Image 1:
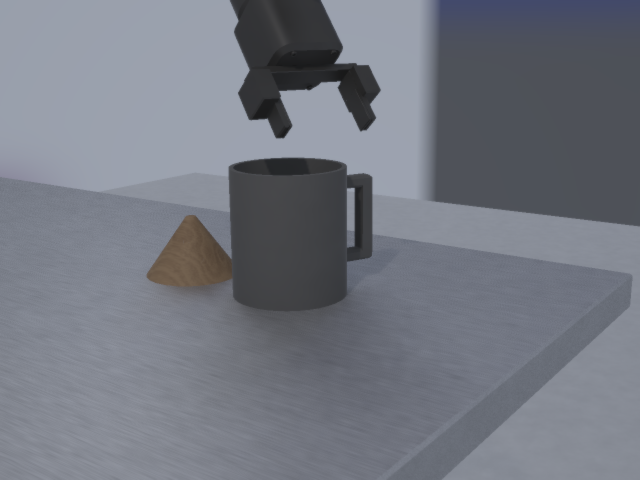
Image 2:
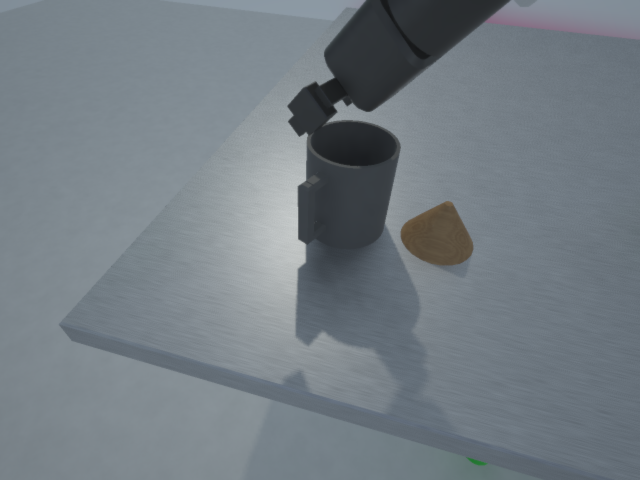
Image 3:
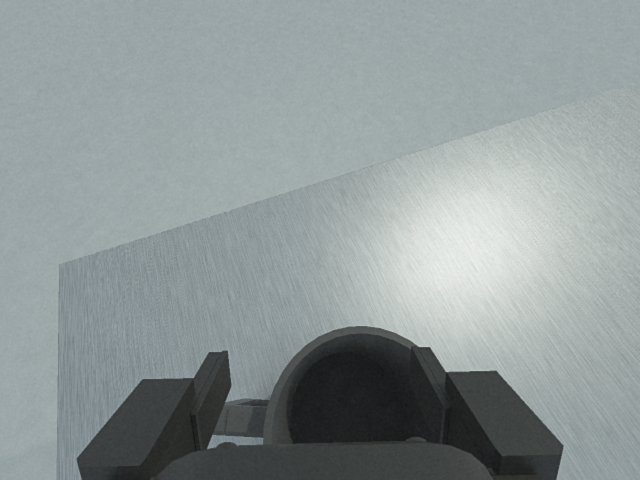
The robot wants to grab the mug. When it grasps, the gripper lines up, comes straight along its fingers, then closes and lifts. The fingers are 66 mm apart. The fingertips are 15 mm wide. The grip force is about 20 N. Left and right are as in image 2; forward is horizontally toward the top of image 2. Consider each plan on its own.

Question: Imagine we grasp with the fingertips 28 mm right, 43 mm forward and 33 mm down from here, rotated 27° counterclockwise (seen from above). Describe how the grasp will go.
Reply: It's held firmly, and lifts cleanly.

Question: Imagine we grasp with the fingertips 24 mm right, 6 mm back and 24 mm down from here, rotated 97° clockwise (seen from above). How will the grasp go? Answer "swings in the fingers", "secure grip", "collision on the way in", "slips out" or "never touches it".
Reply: collision on the way in

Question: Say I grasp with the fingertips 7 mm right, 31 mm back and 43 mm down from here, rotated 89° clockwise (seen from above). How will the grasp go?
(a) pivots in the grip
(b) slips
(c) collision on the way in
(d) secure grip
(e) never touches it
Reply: d
